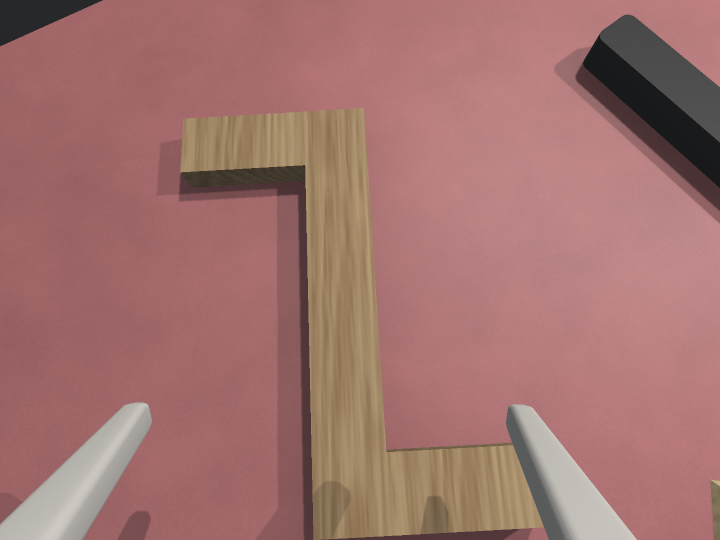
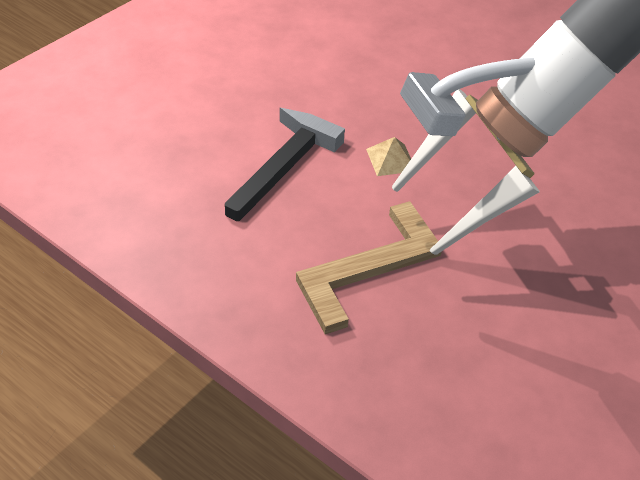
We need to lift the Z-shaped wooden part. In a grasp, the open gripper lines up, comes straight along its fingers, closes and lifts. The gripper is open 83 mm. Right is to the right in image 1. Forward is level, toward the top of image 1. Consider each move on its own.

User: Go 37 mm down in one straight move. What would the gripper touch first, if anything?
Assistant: Nothing

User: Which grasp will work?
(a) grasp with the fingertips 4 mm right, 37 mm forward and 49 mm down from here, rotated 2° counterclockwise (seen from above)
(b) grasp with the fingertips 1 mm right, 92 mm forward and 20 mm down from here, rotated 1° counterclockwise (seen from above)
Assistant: (a)

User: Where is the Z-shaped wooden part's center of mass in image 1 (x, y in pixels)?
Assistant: [343, 299]

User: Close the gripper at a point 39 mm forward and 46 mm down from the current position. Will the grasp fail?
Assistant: No

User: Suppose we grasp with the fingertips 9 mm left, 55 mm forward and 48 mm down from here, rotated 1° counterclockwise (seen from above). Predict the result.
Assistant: It's held firmly, and lifts cleanly.

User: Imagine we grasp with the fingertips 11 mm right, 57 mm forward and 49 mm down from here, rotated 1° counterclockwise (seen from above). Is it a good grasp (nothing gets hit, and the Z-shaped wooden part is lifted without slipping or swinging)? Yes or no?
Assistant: Yes

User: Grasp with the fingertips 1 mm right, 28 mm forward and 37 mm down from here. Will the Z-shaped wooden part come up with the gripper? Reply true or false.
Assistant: false

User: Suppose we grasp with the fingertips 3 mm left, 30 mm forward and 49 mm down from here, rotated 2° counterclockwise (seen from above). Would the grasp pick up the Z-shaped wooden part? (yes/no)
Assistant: yes

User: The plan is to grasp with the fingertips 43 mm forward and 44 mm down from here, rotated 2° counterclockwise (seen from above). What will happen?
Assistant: It's held firmly, and lifts cleanly.
